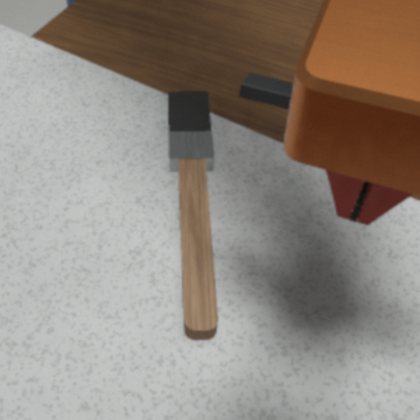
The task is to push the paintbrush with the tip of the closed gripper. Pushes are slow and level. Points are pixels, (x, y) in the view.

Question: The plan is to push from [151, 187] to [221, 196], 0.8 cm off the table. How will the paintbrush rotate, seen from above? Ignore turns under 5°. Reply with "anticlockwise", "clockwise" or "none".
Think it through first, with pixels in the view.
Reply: In the view, it goes mostly right.
The center of mass is at [192, 181].
The push's line passes below the center of mass.
Pushing right, below the center of mass, turns it counterclockwise.
Answer: anticlockwise
